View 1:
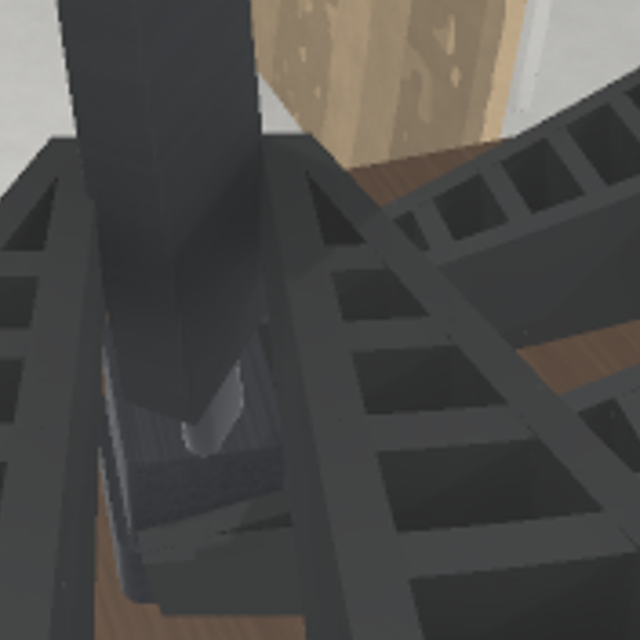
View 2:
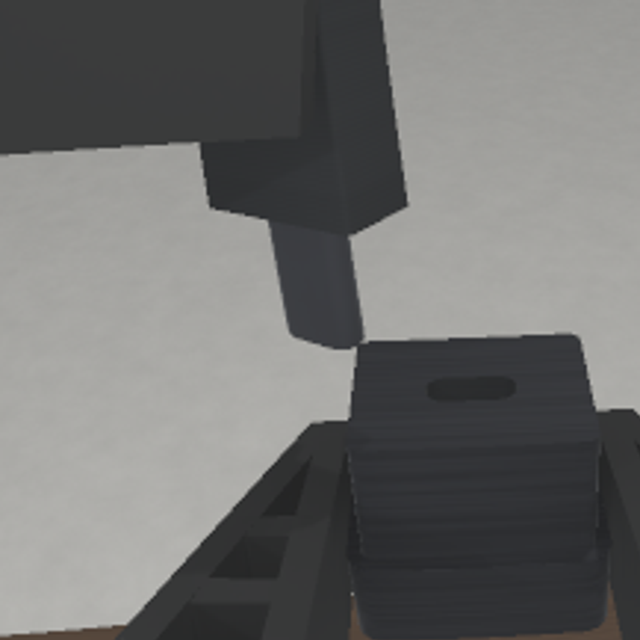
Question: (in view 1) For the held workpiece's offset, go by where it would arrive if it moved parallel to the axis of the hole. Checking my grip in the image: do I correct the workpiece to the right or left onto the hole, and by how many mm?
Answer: Left, 2.4 mm
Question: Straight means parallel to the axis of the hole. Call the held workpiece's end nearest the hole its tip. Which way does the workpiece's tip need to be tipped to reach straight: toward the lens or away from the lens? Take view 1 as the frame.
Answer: Toward the lens, by 5°.
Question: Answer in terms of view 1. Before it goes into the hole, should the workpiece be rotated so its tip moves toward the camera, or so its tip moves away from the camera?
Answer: It should be rotated so its tip moves toward the camera.
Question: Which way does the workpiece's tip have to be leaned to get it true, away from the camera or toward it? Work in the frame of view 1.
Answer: Toward
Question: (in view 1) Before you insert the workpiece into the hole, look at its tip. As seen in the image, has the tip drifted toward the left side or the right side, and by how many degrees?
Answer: The right side, 5 degrees
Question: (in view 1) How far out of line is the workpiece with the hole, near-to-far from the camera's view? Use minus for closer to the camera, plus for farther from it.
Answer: -12.8 mm
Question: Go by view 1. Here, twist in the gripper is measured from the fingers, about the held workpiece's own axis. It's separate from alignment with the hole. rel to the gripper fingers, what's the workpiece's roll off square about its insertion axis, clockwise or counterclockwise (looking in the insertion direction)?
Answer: clockwise
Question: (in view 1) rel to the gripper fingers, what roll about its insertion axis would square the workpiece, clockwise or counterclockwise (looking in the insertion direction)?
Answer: counterclockwise
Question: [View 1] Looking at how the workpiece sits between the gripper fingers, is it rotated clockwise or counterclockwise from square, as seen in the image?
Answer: Clockwise
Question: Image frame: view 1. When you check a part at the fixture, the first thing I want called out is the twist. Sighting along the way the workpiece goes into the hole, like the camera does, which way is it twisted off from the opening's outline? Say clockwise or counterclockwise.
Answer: clockwise
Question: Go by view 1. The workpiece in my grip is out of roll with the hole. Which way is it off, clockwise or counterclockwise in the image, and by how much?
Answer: Clockwise, by 37°.
